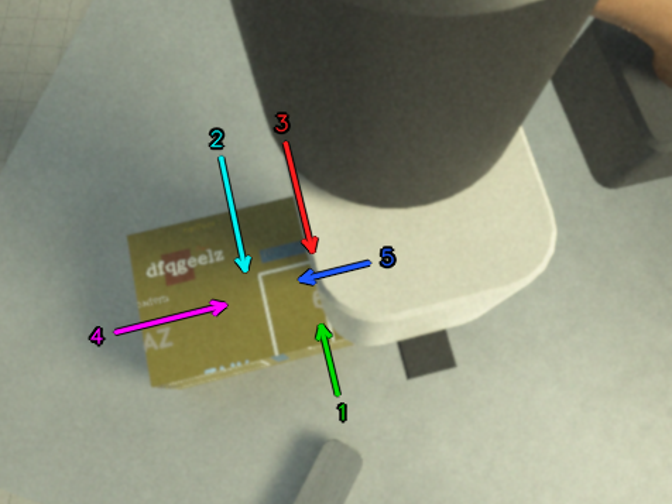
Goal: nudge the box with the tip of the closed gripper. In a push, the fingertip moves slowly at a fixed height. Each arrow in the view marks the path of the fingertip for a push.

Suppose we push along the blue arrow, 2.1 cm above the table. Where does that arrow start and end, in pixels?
From (368, 263) to (301, 279)

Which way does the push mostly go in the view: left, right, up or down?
left

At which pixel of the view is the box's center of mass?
(246, 293)

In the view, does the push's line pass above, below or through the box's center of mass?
Through it

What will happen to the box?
It slides along with almost no turn.
